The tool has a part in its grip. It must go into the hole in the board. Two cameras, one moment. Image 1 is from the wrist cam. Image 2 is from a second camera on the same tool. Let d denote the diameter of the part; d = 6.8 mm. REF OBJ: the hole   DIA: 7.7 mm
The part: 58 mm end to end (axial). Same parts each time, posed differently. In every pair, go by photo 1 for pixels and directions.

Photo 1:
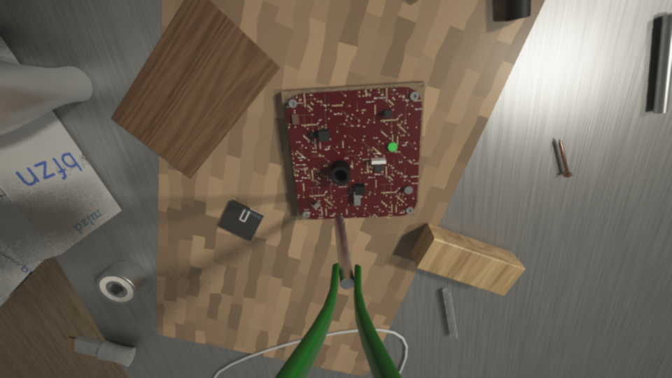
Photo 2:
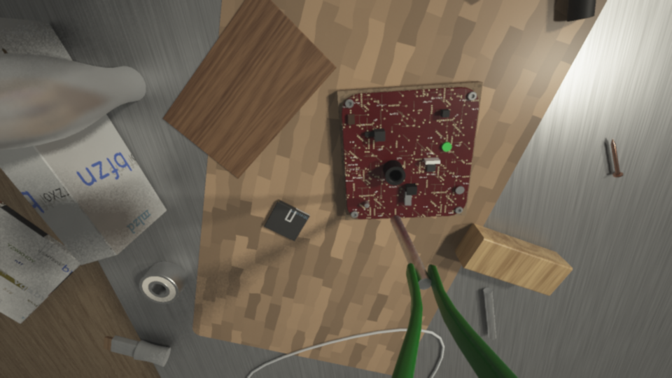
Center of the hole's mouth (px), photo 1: (340,176)
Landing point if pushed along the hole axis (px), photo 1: (339,207)
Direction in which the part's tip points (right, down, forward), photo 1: [-0.06, -0.42, 0.90]

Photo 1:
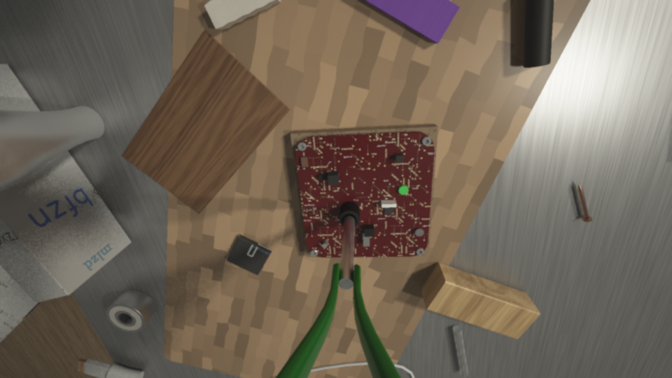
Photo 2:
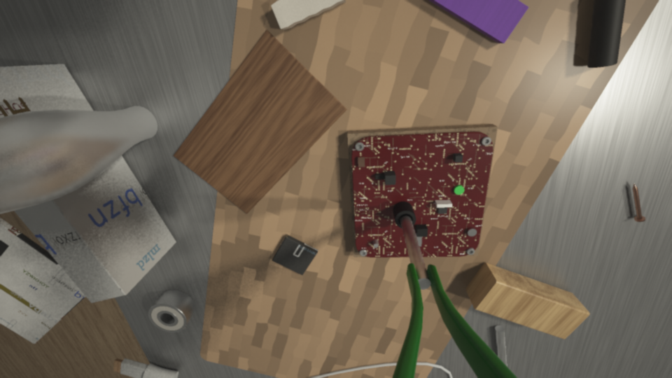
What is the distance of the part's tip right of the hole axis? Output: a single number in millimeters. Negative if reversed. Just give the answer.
0
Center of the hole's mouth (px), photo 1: (349,219)
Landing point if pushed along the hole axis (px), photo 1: (349,219)
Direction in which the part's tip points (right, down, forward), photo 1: [0.07, -0.41, 0.91]
